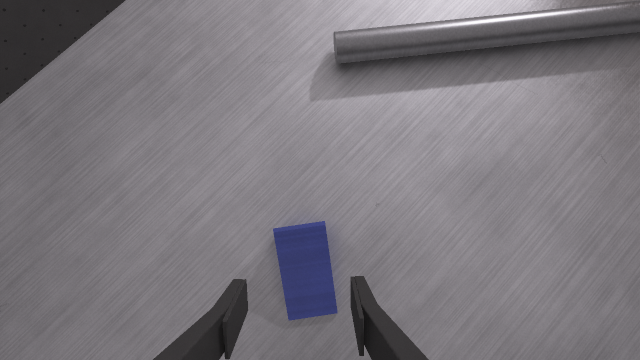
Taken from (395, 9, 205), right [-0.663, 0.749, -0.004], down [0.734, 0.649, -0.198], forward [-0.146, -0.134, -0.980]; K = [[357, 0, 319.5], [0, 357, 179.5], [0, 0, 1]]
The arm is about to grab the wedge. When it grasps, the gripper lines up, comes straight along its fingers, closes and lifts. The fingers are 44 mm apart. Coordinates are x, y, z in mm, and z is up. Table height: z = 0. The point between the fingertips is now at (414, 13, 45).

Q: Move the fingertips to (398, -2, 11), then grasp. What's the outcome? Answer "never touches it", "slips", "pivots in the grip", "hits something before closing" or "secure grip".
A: secure grip

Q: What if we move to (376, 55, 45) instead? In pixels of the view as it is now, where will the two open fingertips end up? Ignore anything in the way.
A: (380, 294) and (483, 291)

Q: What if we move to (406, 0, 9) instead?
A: (254, 257) and (336, 255)

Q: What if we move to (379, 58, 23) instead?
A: (373, 297) and (464, 295)

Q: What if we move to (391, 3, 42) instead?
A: (267, 238) and (365, 235)

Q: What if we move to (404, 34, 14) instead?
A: (304, 300) and (390, 298)

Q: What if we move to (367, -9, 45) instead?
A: (282, 179) and (379, 177)
